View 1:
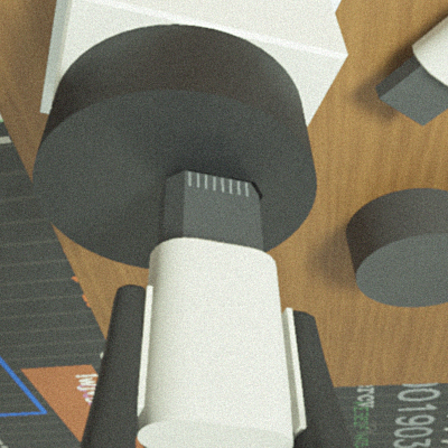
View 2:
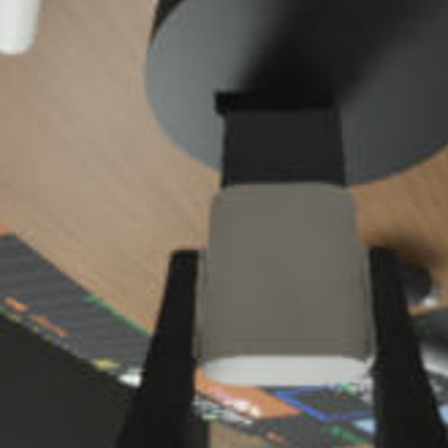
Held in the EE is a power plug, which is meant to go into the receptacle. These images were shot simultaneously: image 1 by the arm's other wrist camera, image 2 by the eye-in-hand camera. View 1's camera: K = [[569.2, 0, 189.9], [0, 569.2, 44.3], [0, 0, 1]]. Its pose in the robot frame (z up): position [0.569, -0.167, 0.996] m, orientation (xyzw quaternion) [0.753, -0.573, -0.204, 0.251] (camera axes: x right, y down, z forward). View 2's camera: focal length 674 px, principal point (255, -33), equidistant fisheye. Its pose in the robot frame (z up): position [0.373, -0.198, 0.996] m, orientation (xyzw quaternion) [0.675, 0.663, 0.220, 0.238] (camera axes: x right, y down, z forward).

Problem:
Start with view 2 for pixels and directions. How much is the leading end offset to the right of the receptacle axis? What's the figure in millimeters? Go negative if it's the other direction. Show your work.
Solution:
Leading end at (282, 126), receptacle at (273, 109)
Gap along the axis ≈ 2.0 mm
Pushed straight in, it lands at (282, 117)
Its miss has a component of 8.9 px to the right
Scale that way ≈ 5.36 px/mm
Offset = 8.9 / 5.36 = 1.7 mm
Answer: 1.7
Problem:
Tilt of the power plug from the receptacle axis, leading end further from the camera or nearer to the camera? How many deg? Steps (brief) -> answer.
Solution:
Leading end at (282, 126)
30 mm back along its center line: (283, 270)
If it were straight, that would be at (283, 270)
The difference has a component of 0.0 px nearer to the camera
At about 2.73 px/mm, that's 0.0 / 2.73 = 0.0 mm
Its back end leans asin(0.0 / 30) = 0° that way
Answer: 0°
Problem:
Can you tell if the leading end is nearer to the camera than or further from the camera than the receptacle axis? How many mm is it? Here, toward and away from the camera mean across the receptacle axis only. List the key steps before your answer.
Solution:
View 2: leading end at (282, 126), receptacle at (273, 109)
View 1: leading end at (211, 189), receptacle at (215, 190)
Let g be the gap along the axis, d the offset away from view 2's camera, and s the offset to the right in view 2
s ≈ 1.7 mm
In view 2 it looks 3.2 mm out along the axis: 0.76 g + 0.65 d - 0.01 s = 3.2
In view 1 it looks -0.2 mm out along the axis: 0.79 g - 0.59 d - 0.18 s = -0.2
Solving: g = 2.0 mm, d = 2.6 mm
Answer: 2.6 mm further
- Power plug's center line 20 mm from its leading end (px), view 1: (213, 274)
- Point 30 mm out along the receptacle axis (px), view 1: (218, 323)
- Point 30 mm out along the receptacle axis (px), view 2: (273, 252)
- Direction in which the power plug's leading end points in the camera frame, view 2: [0.02, -0.61, 0.79]
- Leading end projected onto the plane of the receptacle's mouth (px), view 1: (211, 181)
